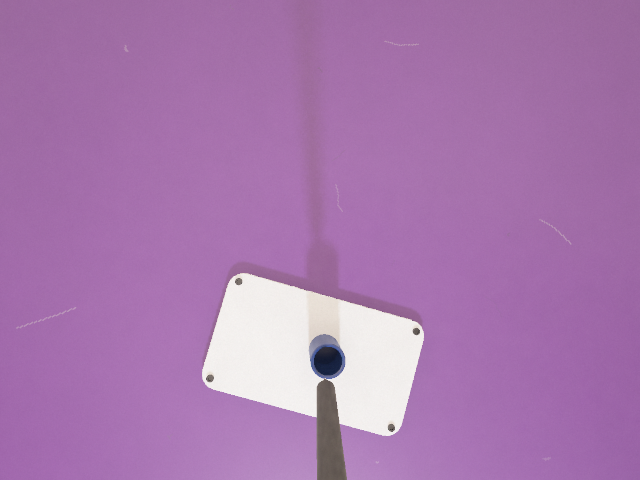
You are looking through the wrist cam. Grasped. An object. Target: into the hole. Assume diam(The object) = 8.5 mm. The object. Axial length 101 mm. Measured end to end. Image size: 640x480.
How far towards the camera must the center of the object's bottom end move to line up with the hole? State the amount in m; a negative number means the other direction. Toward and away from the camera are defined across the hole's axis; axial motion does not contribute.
0.0070
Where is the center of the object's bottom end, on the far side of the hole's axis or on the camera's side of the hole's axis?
Far side
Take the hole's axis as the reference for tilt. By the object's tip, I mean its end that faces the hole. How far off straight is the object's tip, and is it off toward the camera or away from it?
3°, toward the camera
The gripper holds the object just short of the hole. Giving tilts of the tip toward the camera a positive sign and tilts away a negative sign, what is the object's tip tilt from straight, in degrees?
+3°
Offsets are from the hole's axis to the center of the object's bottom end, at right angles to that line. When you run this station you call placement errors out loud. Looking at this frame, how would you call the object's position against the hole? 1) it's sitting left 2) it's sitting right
1
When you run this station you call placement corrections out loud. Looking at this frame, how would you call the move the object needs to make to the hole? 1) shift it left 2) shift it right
2
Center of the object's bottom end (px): [325, 379]
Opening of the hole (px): [328, 361]
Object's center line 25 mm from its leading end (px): [326, 400]
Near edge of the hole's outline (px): [324, 347]
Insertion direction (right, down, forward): [-0.05, 0.06, 1.00]
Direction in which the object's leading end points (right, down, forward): [0.00, 0.00, 1.00]
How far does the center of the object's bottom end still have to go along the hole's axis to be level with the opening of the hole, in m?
Hard to tell from nearly end-on: about 0.0000 to 0.0210 m. A side view would settle it.
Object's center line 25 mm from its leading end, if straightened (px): [329, 396]
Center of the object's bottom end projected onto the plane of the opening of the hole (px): [324, 377]
